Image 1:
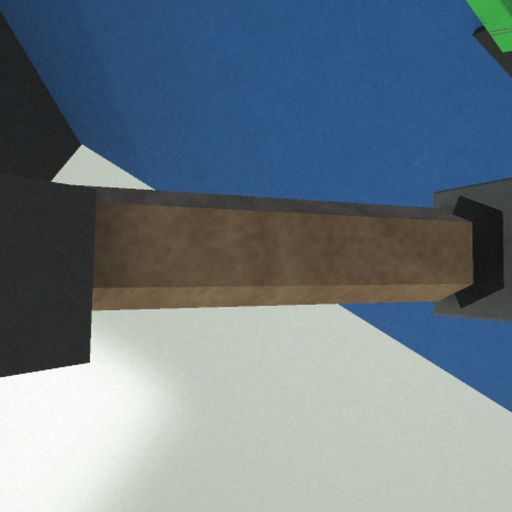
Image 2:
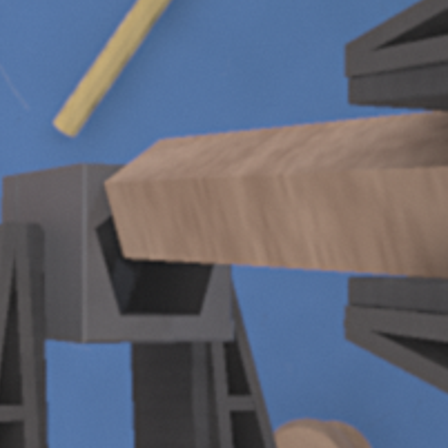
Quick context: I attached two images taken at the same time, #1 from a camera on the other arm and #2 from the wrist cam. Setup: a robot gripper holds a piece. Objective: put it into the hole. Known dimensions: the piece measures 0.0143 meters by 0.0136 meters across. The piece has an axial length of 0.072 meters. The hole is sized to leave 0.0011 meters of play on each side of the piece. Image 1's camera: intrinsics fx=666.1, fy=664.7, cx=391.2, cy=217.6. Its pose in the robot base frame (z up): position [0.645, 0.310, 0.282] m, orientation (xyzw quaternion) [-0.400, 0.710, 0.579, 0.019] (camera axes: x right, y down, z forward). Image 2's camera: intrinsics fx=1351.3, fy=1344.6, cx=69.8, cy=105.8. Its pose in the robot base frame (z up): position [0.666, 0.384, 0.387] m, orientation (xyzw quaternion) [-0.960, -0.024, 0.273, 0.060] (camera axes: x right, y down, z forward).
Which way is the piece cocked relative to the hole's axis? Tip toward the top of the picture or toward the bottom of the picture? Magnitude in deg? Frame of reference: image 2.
2° up
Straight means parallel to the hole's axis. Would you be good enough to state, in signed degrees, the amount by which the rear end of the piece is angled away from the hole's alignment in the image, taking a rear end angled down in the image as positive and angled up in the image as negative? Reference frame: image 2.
+2°
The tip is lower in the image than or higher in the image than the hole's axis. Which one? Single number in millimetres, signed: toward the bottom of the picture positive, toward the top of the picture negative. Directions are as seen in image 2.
-5.6
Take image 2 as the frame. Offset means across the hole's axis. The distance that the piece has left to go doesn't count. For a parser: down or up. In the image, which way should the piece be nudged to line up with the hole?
down
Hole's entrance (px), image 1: [471, 251]
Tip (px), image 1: [446, 254]
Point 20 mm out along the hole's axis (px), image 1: [346, 248]
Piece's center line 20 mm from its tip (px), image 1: [328, 251]
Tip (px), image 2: [159, 204]
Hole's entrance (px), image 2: [160, 253]
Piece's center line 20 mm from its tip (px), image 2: [254, 203]
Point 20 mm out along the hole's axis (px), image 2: [254, 250]
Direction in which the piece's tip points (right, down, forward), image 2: [-0.42, 0.07, 0.91]
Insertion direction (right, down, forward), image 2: [-0.42, 0.11, 0.90]
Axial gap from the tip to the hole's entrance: 0.4 mm
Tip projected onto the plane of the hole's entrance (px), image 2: [158, 204]
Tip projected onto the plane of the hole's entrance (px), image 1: [449, 254]
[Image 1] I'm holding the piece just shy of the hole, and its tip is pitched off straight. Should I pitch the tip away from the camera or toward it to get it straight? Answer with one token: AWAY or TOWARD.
TOWARD
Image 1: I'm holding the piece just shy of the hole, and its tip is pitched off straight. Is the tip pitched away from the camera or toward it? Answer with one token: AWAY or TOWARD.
AWAY
